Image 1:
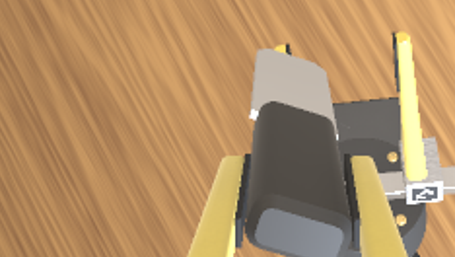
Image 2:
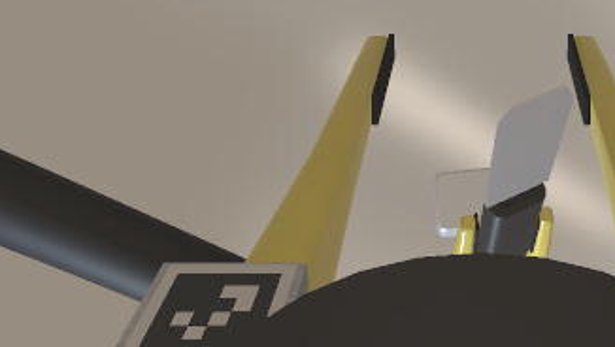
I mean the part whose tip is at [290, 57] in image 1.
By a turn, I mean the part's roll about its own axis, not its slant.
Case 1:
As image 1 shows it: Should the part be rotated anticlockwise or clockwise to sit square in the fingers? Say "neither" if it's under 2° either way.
Anticlockwise

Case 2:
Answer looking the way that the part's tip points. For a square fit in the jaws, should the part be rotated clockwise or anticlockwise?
Anticlockwise
